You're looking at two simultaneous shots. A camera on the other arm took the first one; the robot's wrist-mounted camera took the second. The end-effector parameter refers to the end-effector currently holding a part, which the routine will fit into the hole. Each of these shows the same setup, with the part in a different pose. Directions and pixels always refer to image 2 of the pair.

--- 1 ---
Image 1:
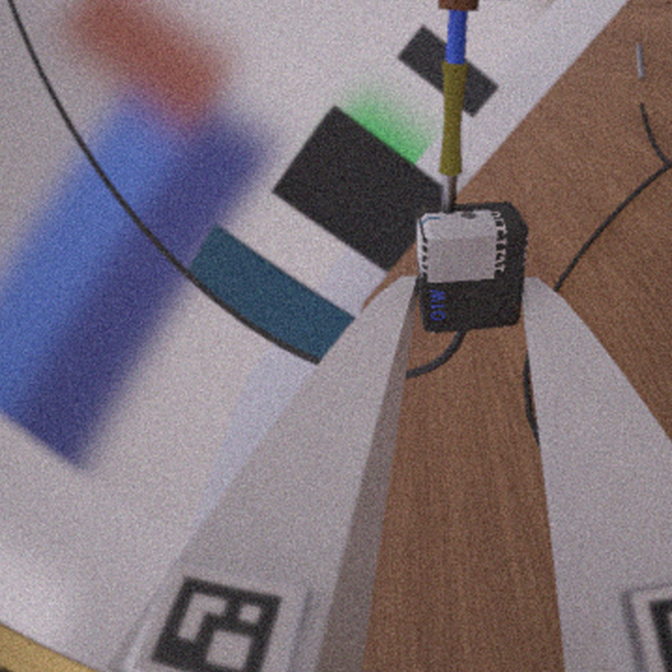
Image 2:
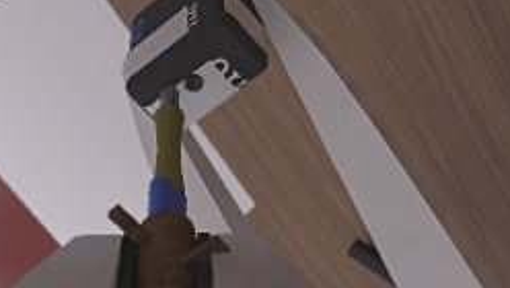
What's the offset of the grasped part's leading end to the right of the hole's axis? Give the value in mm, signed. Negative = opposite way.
-4.9
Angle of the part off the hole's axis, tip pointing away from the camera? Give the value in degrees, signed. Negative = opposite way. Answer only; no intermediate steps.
2

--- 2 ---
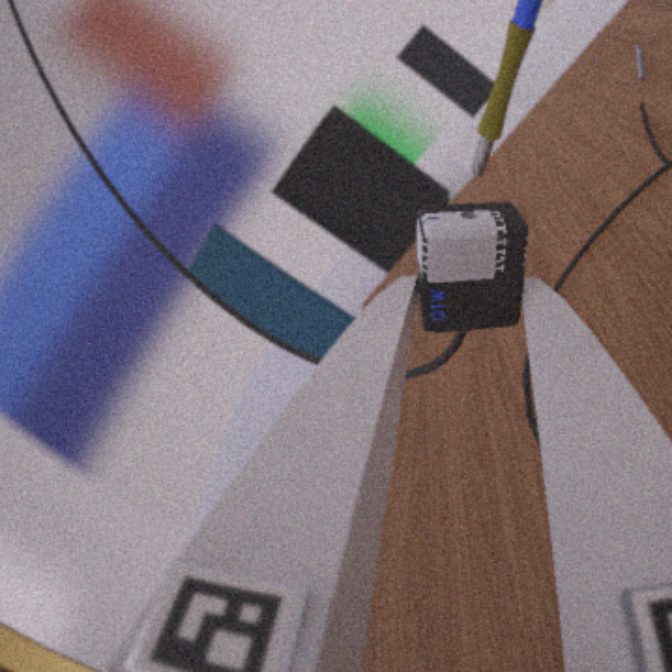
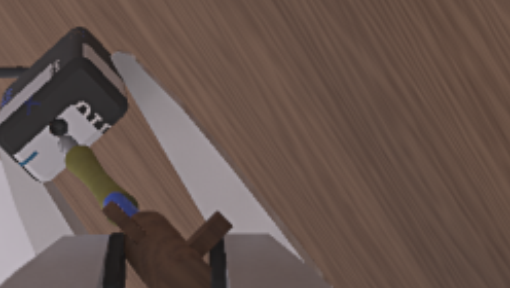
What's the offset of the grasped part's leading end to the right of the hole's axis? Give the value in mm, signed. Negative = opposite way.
1.5

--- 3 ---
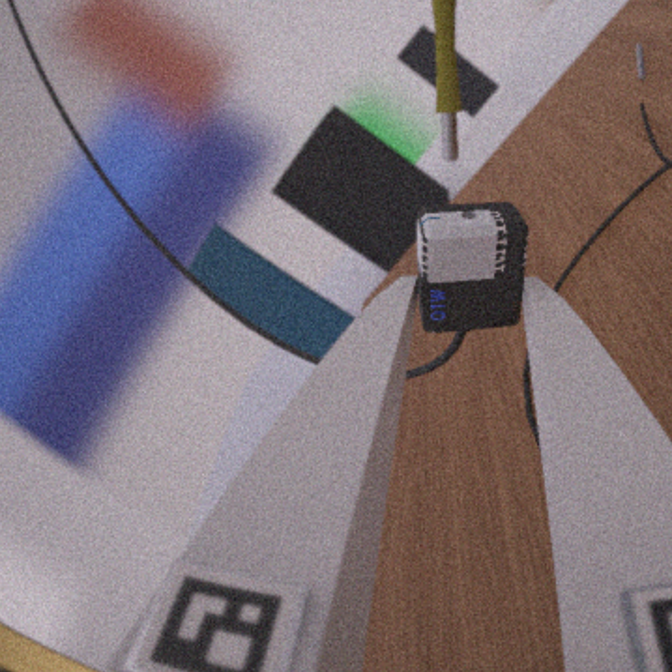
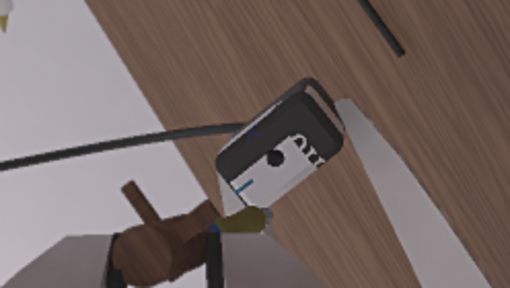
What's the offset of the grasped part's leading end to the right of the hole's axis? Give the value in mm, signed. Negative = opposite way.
-0.3
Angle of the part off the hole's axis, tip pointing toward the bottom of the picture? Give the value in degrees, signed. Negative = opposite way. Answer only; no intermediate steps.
9

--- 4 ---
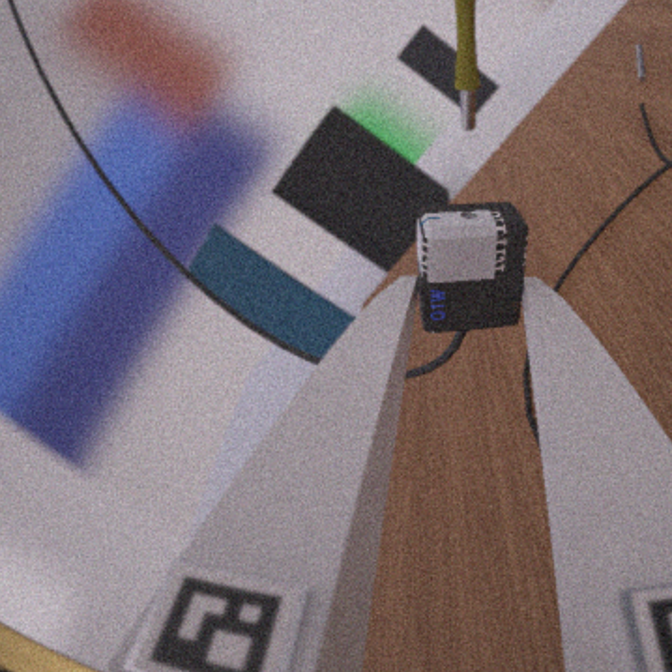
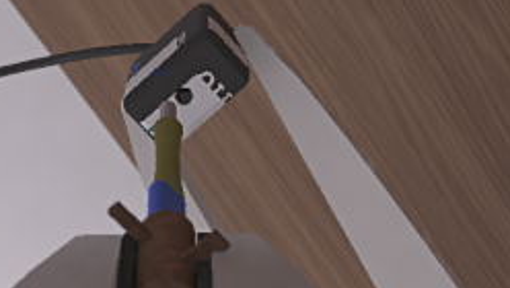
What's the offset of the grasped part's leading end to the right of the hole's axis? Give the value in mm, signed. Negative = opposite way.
-3.3
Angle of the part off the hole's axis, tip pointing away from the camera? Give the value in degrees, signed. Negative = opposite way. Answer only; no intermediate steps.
-7

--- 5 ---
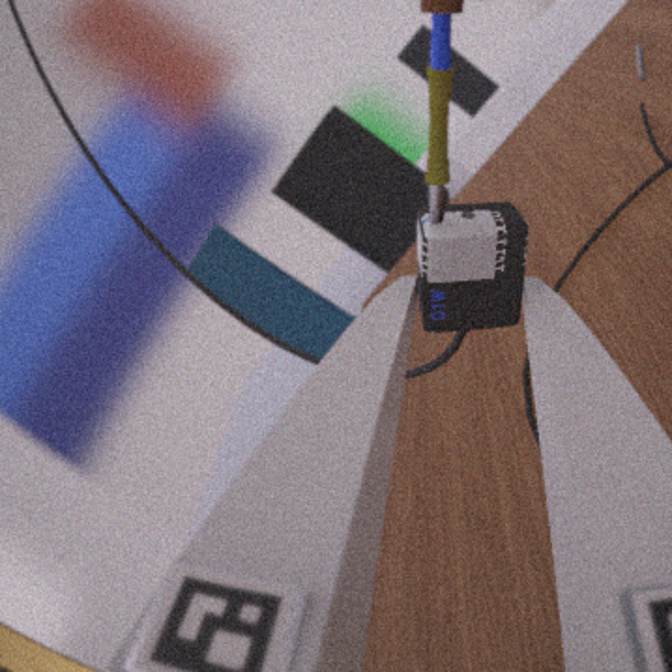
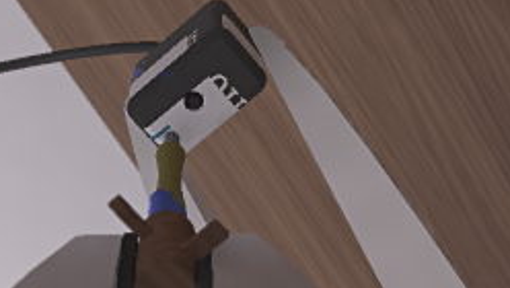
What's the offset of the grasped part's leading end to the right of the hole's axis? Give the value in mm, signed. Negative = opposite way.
-4.2
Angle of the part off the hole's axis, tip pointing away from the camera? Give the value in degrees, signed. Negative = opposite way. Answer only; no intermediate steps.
0
